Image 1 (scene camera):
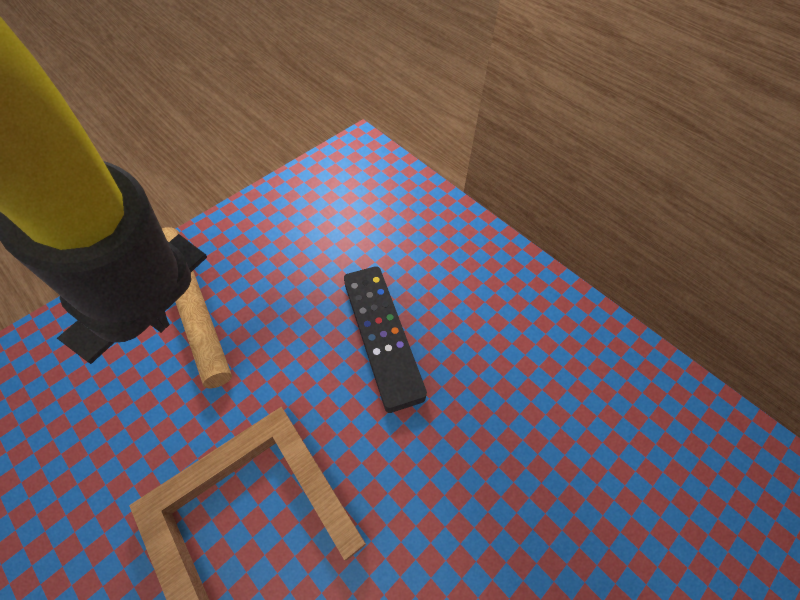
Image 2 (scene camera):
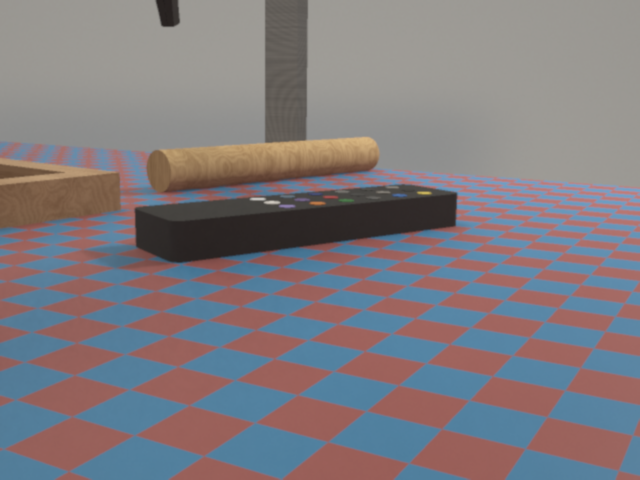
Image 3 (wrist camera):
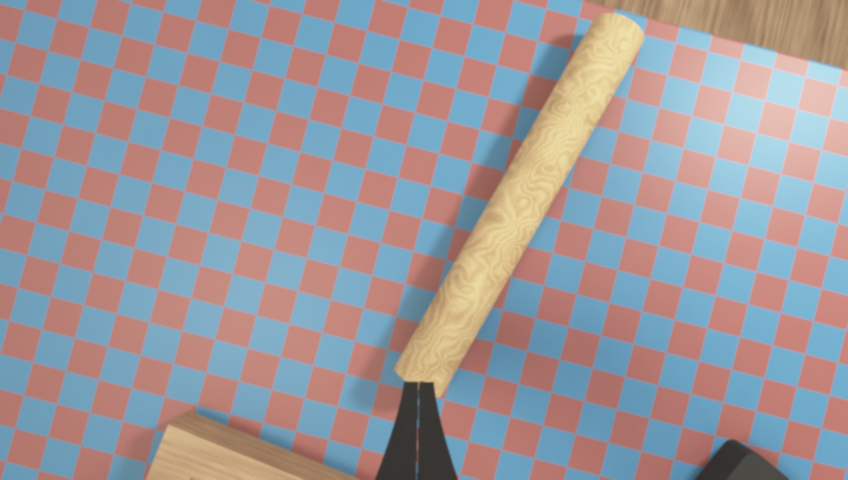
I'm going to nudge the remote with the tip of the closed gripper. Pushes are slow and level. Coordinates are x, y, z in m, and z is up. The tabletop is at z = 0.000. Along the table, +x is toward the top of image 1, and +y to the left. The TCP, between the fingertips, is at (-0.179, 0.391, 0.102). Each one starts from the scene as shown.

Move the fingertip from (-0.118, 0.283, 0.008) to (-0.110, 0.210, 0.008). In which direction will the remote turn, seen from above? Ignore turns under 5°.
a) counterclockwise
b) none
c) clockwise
c

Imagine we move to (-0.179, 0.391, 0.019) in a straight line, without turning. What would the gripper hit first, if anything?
The rod
